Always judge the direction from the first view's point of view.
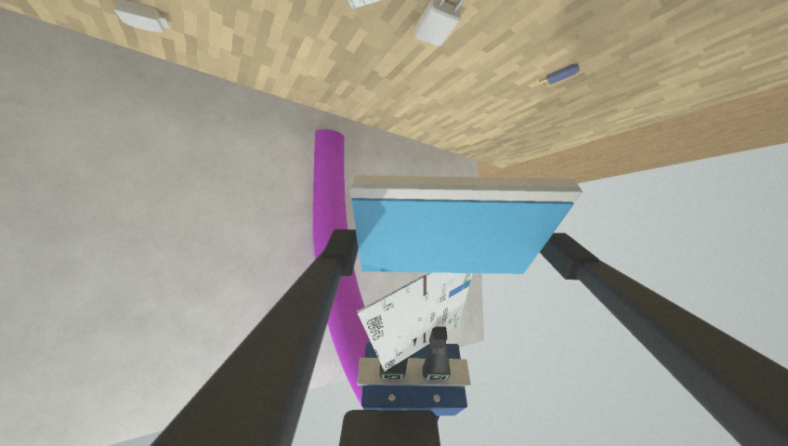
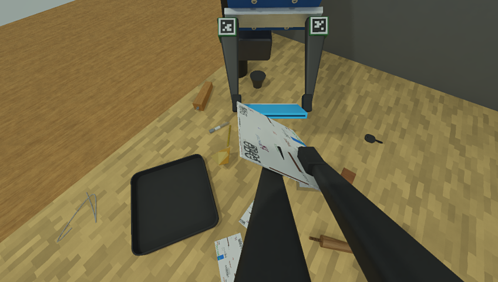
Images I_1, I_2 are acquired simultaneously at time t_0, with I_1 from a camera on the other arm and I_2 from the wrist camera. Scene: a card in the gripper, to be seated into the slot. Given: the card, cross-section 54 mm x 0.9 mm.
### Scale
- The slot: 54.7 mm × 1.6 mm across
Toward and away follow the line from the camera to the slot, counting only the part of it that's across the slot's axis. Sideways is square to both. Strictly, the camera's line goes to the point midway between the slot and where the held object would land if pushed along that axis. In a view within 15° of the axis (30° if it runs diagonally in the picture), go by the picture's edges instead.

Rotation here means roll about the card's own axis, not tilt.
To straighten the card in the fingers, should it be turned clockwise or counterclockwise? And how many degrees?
Clockwise, 28.9°

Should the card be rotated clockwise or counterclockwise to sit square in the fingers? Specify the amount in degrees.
Clockwise, 28.9°

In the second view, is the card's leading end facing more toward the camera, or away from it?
Away
